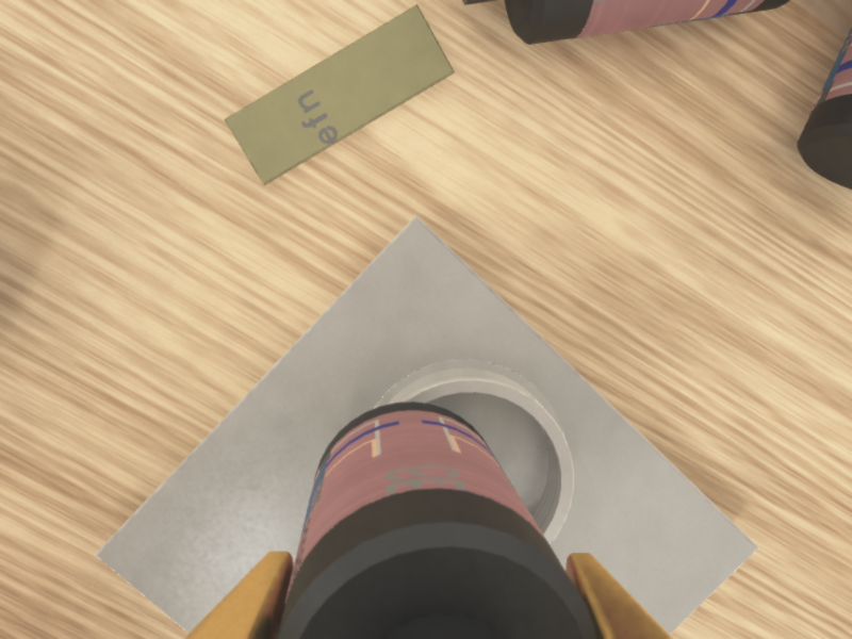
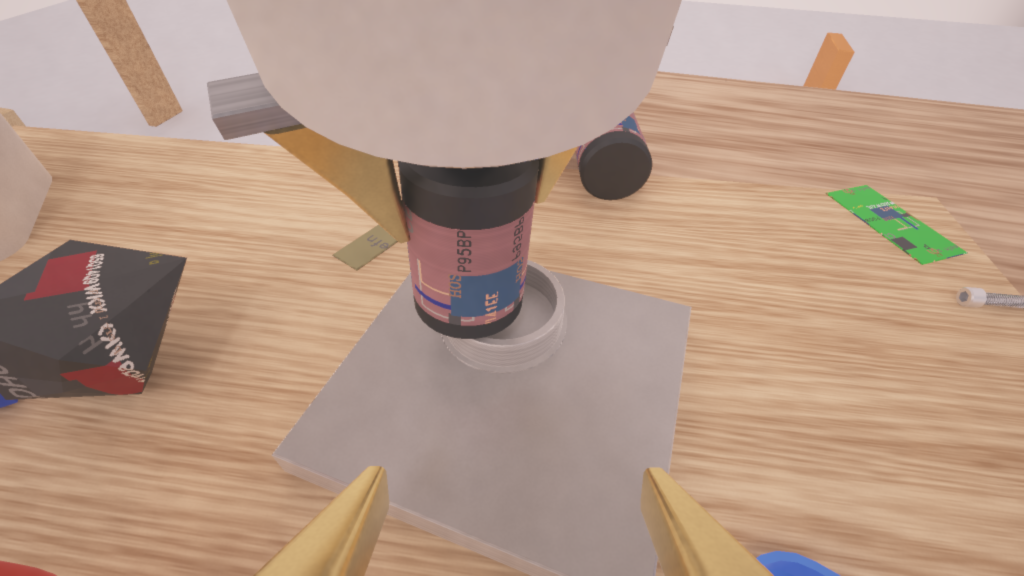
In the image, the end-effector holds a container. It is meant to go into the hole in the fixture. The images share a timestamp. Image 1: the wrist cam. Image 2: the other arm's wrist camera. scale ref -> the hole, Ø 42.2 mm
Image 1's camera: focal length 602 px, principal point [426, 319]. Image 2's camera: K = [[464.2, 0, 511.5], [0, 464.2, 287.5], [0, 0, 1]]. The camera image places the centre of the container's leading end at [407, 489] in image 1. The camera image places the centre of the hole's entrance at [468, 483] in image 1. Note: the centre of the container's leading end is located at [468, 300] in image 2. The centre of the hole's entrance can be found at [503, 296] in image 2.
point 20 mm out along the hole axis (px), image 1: [479, 522]
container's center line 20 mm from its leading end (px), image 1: [414, 531]
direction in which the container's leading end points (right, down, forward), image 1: [-0.10, -0.11, 0.99]
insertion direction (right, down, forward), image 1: [-0.04, -0.10, 0.99]
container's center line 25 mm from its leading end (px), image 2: [469, 250]
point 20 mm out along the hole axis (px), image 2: [502, 258]
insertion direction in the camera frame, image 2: [-0.01, 0.70, 0.72]
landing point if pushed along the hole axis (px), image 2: [469, 306]
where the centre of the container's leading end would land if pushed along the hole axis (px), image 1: [407, 483]
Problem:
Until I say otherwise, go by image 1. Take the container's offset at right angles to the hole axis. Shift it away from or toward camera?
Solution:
Away
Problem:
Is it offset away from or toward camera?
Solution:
Toward
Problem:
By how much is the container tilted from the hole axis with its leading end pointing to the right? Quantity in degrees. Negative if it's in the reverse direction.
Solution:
-3
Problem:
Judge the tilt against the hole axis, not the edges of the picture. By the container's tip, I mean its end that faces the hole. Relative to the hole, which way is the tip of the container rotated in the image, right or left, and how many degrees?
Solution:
Left, 3 degrees
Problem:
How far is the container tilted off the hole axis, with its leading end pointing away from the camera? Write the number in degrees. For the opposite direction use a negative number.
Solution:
-1
